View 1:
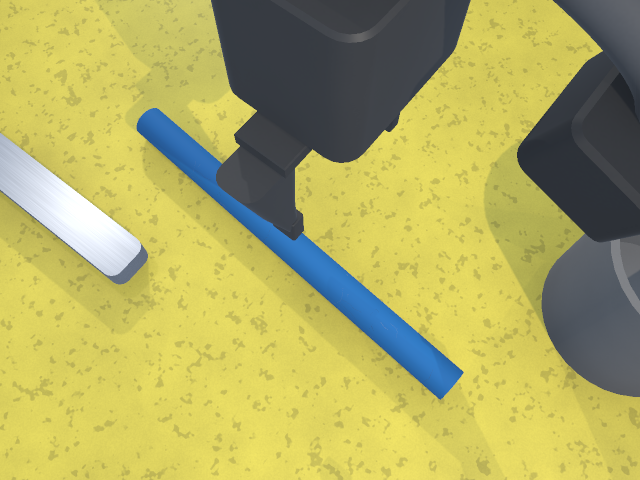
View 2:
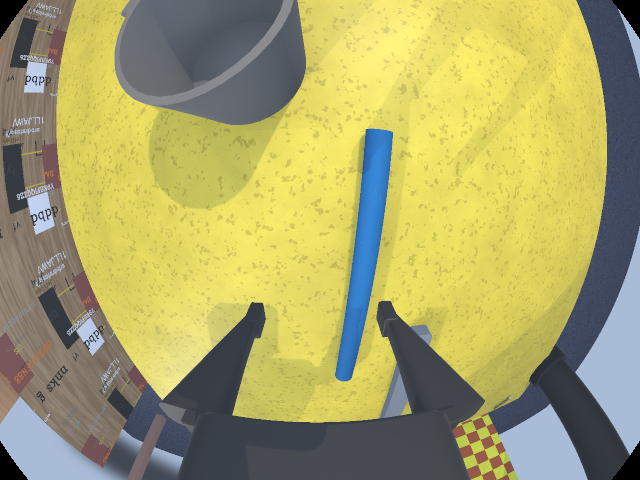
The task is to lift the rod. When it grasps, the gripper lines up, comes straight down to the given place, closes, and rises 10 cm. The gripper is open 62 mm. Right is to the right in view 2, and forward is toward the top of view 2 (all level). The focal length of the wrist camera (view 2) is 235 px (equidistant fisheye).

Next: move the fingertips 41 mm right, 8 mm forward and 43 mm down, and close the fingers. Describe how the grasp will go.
It's held firmly, and lifts cleanly.

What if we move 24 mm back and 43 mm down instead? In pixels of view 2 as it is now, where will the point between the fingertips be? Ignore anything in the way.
[320, 302]

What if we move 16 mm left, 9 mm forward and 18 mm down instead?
[293, 281]

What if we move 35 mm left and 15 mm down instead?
[262, 295]

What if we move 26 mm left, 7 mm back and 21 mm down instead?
[279, 299]

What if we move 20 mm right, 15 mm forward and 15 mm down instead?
[356, 275]

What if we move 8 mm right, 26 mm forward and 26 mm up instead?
[342, 299]
